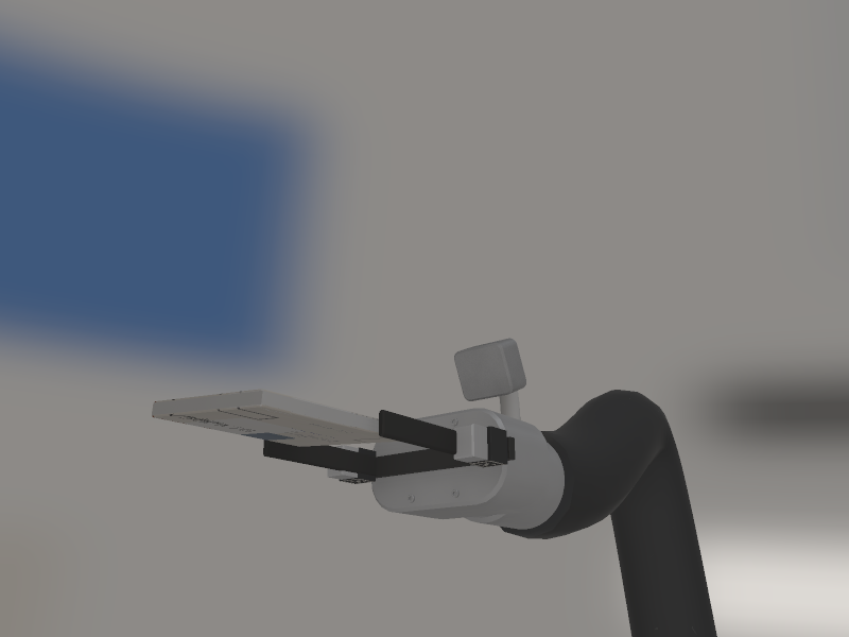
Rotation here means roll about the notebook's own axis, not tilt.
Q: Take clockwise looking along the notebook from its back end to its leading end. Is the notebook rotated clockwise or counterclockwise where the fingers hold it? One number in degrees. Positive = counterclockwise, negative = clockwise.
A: 5

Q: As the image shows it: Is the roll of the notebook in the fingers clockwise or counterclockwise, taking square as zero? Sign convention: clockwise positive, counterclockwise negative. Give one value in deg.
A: 5

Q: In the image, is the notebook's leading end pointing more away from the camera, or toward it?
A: Toward
